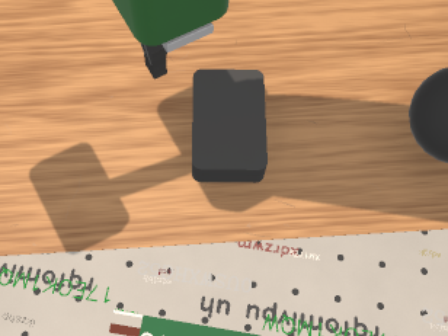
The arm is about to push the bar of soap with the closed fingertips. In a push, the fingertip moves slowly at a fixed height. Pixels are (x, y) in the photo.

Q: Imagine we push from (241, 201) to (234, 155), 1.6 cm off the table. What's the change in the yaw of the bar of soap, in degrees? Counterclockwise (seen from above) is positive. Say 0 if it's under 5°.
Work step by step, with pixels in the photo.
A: In the photo, it goes mostly up.
The center of mass is at (228, 125).
The push's line passes through the center of mass.
Pushing up, through the center of mass, slides it with almost no turn.
Answer: 0
